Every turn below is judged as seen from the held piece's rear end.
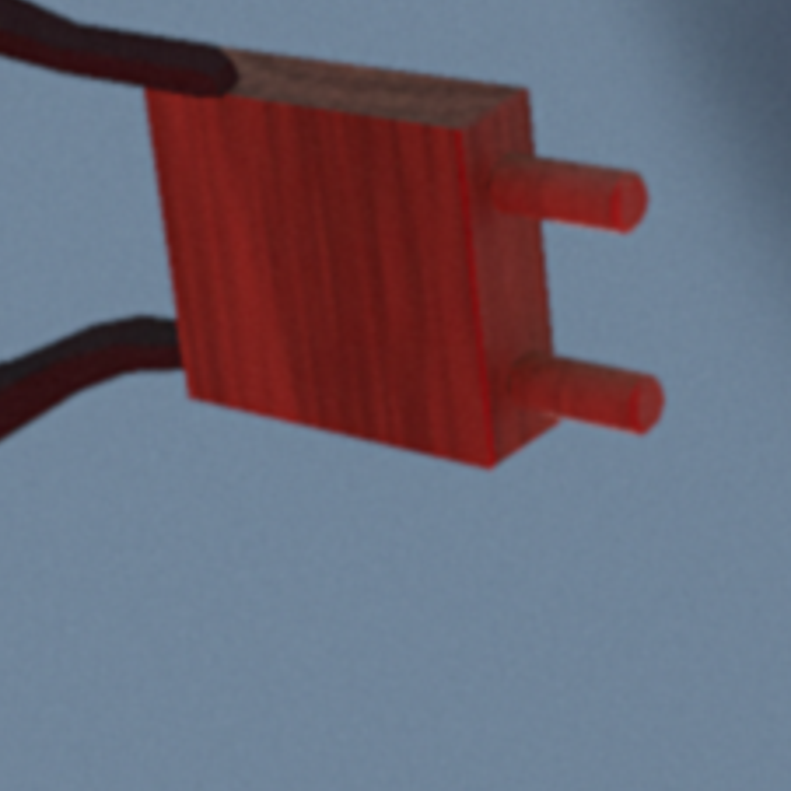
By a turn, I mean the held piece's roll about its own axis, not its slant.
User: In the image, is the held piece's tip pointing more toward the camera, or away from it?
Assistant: Toward
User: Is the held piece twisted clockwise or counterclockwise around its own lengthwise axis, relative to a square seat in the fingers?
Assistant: Counterclockwise
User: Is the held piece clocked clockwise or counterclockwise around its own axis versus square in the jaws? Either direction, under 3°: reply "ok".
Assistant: Counterclockwise
